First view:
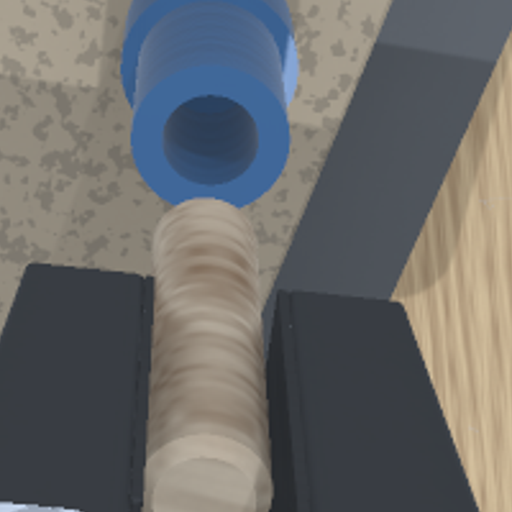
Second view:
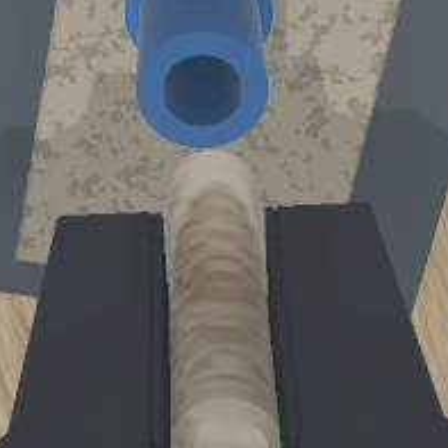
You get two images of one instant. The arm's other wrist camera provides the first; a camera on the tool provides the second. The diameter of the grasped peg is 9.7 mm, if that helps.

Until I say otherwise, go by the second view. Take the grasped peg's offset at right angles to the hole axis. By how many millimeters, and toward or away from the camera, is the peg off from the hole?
0.9 mm toward the camera.
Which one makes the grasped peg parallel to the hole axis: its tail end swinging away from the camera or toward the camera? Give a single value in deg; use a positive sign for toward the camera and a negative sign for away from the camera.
0
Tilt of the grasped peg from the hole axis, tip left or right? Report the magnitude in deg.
0°
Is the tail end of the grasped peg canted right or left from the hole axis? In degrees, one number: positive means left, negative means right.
0
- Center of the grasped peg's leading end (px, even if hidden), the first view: (204, 240)
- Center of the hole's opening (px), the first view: (210, 140)
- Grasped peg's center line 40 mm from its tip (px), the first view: (204, 473)
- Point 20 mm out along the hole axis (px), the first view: (211, 218)
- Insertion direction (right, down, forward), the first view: [0.00, -0.40, 0.92]
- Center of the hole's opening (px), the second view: (202, 90)
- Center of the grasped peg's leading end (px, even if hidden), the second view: (211, 182)
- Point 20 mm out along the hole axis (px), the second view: (206, 174)
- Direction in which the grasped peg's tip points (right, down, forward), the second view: [0.02, -0.40, 0.92]
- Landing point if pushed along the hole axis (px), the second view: (206, 84)
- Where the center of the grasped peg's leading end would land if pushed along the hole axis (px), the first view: (204, 148)
